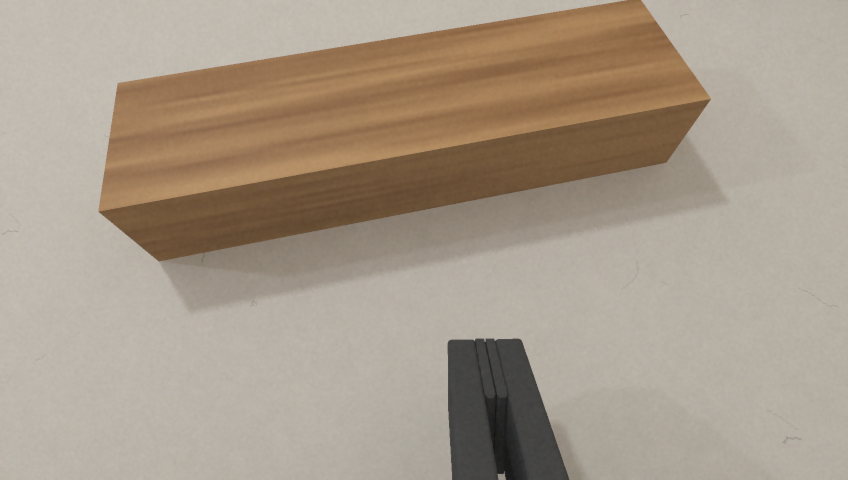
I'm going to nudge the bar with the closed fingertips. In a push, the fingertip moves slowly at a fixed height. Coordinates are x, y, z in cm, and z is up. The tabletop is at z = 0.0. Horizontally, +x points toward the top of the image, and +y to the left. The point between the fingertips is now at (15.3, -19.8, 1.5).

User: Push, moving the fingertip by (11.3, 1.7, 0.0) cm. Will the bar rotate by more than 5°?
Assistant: Yes

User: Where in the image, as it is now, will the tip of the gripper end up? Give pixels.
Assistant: (407, 14)

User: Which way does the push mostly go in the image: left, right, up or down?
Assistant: up

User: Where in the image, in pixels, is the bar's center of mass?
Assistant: (407, 125)

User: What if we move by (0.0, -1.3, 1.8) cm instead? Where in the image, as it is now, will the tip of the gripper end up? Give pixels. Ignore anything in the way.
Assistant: (570, 349)

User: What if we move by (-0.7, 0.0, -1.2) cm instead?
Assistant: (480, 420)

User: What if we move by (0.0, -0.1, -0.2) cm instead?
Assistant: (489, 375)

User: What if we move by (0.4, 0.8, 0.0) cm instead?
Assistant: (443, 355)
